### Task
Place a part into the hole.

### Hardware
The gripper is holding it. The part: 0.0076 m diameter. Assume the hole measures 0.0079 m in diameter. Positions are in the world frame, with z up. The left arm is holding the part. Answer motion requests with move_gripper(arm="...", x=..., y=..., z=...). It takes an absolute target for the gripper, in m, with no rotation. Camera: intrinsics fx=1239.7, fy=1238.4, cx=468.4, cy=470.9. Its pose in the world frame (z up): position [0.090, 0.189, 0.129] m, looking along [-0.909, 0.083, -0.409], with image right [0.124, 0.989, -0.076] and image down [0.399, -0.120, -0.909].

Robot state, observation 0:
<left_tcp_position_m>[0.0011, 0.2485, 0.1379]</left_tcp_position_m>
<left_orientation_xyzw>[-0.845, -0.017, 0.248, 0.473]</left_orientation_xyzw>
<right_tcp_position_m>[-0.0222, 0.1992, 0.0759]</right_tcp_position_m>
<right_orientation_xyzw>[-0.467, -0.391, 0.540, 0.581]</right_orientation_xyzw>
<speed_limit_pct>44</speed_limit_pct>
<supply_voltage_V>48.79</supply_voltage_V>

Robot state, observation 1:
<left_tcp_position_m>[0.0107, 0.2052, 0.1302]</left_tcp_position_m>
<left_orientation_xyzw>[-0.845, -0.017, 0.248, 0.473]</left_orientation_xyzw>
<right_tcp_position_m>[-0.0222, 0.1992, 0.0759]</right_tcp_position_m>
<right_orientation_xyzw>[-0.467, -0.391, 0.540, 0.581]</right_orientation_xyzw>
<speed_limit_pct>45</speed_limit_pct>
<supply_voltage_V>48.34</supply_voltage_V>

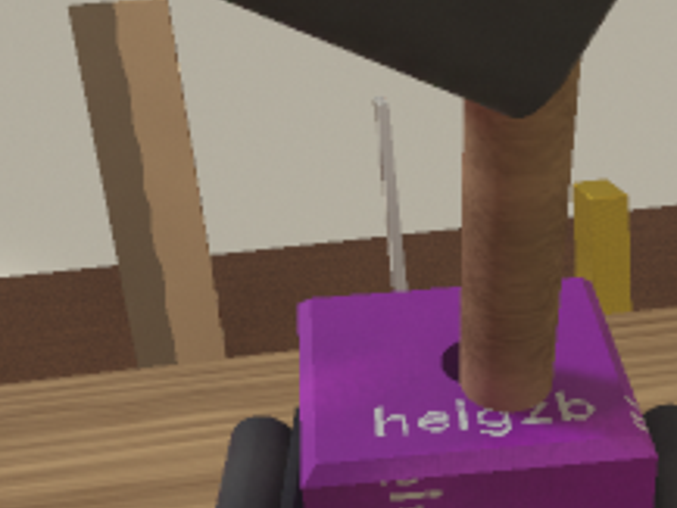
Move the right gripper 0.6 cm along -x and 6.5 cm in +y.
move_gripper(arm="right", x=-0.0282, y=0.2642, z=0.0759)
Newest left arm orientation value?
[-0.845, -0.017, 0.248, 0.473]
